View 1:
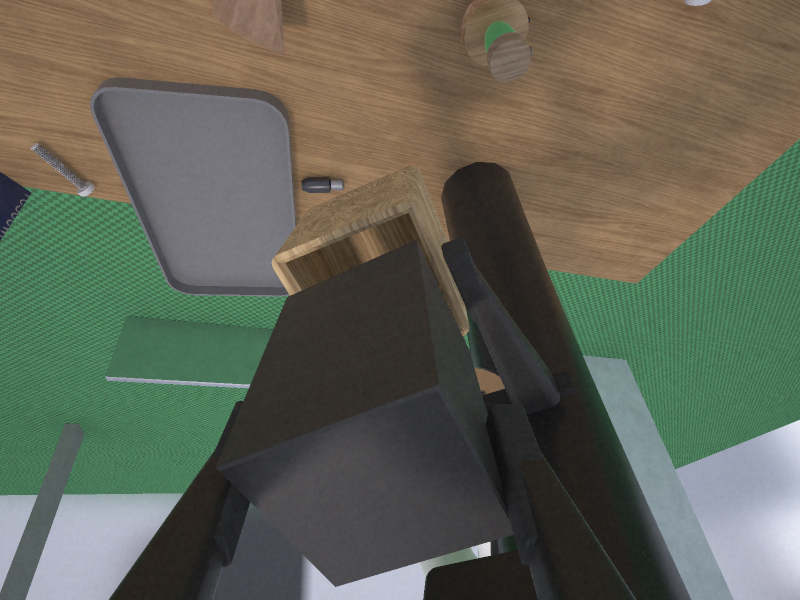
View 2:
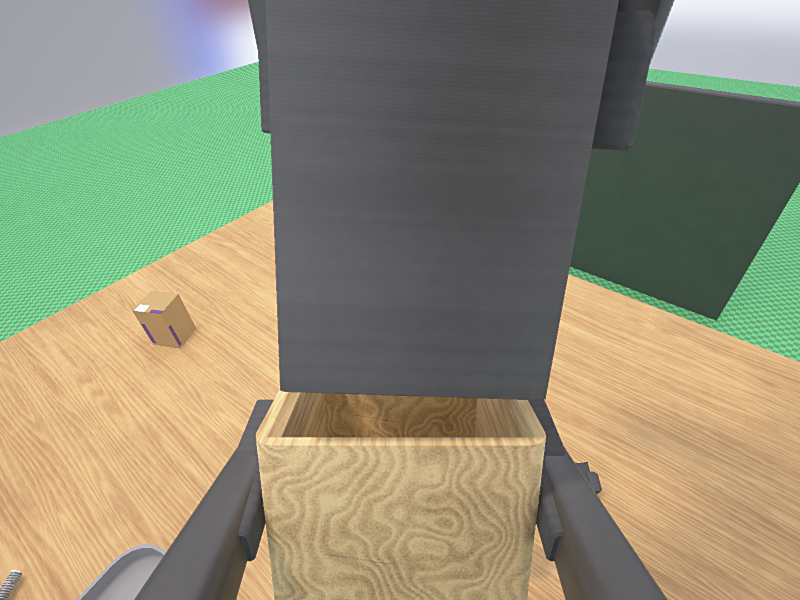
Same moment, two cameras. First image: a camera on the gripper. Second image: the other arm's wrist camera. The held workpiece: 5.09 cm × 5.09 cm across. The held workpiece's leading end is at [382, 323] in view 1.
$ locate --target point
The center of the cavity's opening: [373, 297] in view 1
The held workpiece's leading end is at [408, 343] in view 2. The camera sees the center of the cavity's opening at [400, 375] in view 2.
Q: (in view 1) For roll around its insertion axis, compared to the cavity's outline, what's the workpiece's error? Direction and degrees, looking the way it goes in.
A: Counterclockwise 2°
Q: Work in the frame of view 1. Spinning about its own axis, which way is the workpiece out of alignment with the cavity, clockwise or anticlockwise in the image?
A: It's out anticlockwise.
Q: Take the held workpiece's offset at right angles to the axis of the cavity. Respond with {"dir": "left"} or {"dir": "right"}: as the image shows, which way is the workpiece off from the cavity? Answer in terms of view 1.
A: {"dir": "right"}
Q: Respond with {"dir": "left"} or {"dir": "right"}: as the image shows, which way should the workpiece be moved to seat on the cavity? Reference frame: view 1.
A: {"dir": "left"}
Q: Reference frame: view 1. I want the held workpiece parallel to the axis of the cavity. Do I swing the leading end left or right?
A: right
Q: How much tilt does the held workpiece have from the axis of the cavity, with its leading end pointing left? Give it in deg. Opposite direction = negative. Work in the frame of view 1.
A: 3
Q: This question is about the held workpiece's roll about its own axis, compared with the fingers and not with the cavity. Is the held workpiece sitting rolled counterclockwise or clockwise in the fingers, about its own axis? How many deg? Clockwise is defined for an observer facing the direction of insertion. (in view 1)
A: 27° counterclockwise
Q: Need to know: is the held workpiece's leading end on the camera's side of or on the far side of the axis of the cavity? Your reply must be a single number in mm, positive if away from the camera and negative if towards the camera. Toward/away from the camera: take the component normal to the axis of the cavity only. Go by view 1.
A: 4.0
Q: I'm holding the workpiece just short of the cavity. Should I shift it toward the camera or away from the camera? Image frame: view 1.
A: I should shift it toward the camera.
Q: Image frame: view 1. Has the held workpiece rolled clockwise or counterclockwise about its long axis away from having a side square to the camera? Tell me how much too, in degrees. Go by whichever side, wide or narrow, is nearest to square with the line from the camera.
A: 27° counterclockwise
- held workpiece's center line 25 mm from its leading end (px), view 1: [381, 365]
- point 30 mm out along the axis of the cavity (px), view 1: [365, 340]
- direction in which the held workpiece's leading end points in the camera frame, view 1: [-0.03, -0.49, 0.87]
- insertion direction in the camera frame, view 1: [0.03, -0.49, 0.87]
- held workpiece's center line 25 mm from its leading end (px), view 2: [415, 243]
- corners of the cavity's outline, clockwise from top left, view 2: [321, 338], [480, 338], [522, 432], [278, 432]
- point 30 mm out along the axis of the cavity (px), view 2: [400, 265]
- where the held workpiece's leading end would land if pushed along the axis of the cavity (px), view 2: [408, 386]
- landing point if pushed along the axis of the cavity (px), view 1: [384, 307]
